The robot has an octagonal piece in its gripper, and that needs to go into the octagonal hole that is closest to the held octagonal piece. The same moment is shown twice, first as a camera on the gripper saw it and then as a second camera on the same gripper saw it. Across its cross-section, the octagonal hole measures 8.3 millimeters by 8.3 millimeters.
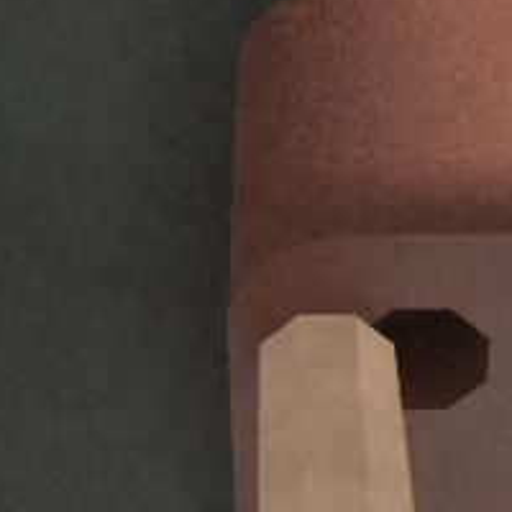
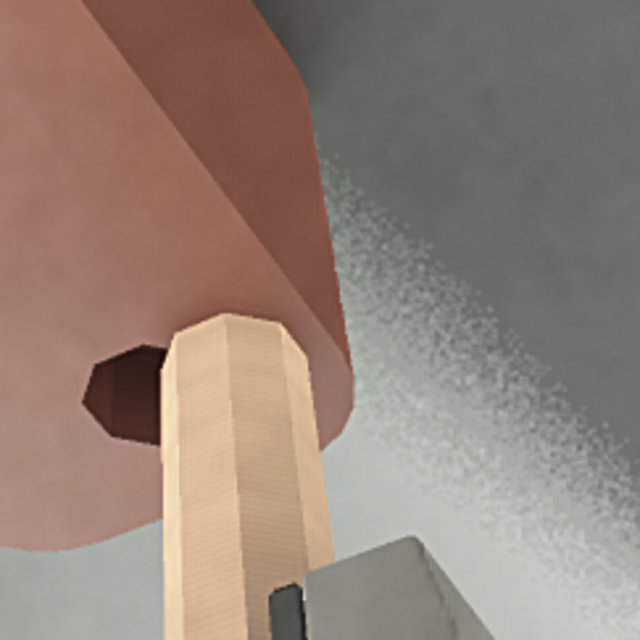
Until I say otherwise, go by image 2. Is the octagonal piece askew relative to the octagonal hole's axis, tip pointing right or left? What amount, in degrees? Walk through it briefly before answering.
Tip at (233, 364)
10 mm back along its center line: (246, 539)
If it were straight, that would be at (245, 537)
The difference has a component of 1.7 px right
At about 19.34 px/mm, that's 1.7 / 19.34 = 0.1 mm
Its tail end leans asin(0.1 / 10) = 1° that way, so its tip points left
So: left, 1°
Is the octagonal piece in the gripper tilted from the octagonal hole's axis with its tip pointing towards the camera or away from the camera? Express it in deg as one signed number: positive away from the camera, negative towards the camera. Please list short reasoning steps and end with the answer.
If it were straight, the octagonal piece would be seen about 51° from end-on
It's seen about 52° from end-on
Its tail end leans 52 - 51 = 1° away from the camera, so its tip points towards the camera
So: -1
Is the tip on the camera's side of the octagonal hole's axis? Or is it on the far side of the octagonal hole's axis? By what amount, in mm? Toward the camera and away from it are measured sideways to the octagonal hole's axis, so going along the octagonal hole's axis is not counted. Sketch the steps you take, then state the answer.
Image 2: tip at (233, 364), octagonal hole at (153, 396)
Image 1: tip at (326, 366), octagonal hole at (420, 360)
Let g be the gap along the axis, d the offset away from image 2's camera, and s the offset to the right in image 2
s ≈ 4.9 mm
In image 2 it looks -1.7 mm out along the axis: 0.79 g + 0.61 d - 0.02 s = -1.7
In image 1 it looks -0.2 mm out along the axis: 0.76 g - 0.52 d - 0.39 s = -0.2
Solving: g = 0.2 mm, d = -2.9 mm
So: camera's side, 2.9 mm
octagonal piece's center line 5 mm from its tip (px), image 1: (330, 441)
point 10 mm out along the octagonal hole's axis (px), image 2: (153, 570)
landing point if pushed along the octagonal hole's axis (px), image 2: (233, 361)
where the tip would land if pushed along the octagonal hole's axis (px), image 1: (326, 362)
